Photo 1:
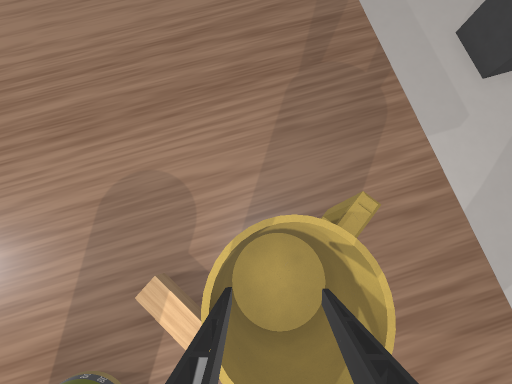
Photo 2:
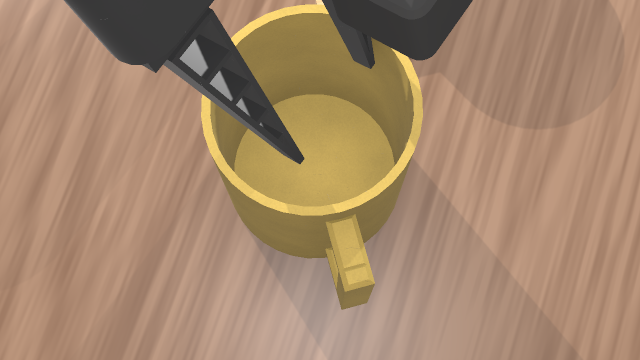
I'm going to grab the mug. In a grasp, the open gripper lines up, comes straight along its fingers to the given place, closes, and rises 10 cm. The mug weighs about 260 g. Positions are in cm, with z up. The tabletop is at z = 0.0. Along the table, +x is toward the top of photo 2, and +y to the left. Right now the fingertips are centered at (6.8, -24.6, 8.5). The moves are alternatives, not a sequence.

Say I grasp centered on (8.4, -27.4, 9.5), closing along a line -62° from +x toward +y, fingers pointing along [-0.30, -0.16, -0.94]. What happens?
It's held firmly, and lifts cleanly.

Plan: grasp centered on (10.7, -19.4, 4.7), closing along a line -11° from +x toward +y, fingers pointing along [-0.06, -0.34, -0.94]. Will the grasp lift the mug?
No

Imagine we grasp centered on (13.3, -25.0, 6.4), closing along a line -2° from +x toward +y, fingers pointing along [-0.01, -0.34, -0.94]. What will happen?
A finger hits the mug on the way in.

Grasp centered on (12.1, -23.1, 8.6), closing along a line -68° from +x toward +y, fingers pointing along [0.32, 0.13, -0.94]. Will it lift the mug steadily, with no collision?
No.
